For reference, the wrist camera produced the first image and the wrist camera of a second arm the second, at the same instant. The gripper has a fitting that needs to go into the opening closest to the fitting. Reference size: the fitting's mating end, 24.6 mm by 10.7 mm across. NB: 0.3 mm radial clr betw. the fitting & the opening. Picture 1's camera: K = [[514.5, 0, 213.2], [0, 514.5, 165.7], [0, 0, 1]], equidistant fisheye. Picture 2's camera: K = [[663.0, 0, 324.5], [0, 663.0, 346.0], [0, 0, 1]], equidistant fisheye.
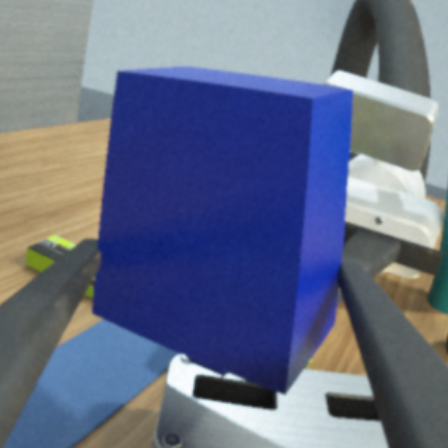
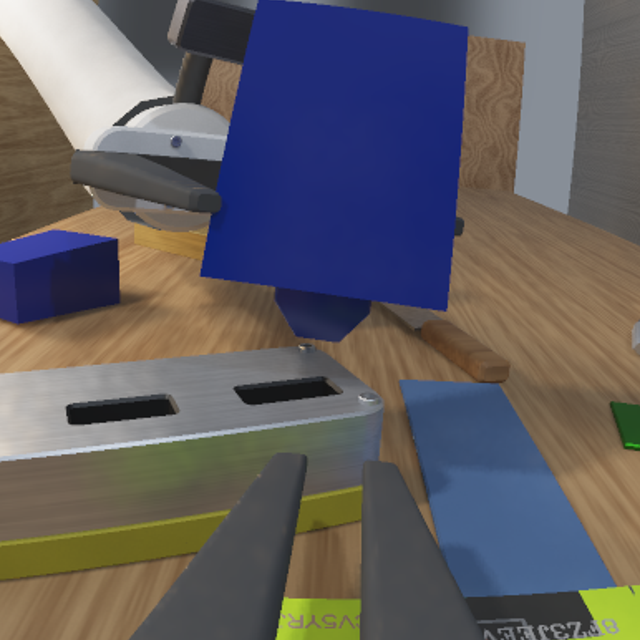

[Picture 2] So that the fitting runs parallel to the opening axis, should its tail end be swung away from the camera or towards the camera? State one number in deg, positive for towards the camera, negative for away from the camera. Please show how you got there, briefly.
If it were straight, the fitting would be seen about 72° from end-on
It's seen about 75° from end-on
Its tail end leans 75 - 72 = 3° away from the camera, so its leading end points towards the camera
=> 3
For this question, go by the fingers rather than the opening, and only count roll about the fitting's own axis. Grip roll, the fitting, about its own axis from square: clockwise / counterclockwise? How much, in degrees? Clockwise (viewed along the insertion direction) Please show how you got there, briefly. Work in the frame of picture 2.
Across its leading end, its midline runs from (296, 334) to (339, 340)
Square in the fingers, that would run from (297, 337) to (337, 337)
So it's rolled about 27° clockwise
=> 27° clockwise
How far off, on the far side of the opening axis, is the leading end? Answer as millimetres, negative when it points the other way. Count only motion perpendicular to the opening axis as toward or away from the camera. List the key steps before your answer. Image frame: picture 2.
Picture 2: leading end at (317, 337), opening at (288, 390)
Picture 1: leading end at (211, 365), opening at (235, 391)
Let g be the gap along the axis, d the offset away from picture 2's camera, and s the offset to the right in picture 2
s ≈ 7.0 mm
In picture 2 it looks 14.0 mm out along the axis: 0.92 g + 0.39 d - 0.01 s = 14.0
In picture 1 it looks 5.7 mm out along the axis: 0.77 g - 0.61 d + 0.17 s = 5.7
Solving: g = 12.0 mm, d = 7.8 mm
=> 7.8
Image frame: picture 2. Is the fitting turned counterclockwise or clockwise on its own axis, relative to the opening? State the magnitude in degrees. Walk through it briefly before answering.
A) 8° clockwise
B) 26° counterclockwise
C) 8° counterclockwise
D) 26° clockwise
Across its leading end, its midline runs from (296, 334) to (339, 340)
Matched to the opening, that would run from (297, 337) to (337, 337)
So it's rolled about 26° clockwise
=> D
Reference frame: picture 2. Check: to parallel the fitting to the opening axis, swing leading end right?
yes
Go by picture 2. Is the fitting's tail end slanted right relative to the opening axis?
yes
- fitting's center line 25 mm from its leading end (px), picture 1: (218, 292)
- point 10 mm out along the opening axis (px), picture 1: (241, 367)
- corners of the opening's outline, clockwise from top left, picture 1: (197, 374), (274, 386), (275, 409), (193, 396)
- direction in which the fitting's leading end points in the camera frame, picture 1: [-0.08, 0.96, 0.27]
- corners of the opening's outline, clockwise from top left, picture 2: (235, 387), (324, 377), (341, 392), (248, 404)
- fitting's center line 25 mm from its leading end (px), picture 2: (331, 243)
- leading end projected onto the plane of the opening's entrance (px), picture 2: (315, 380)
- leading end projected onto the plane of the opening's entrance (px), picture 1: (204, 395)
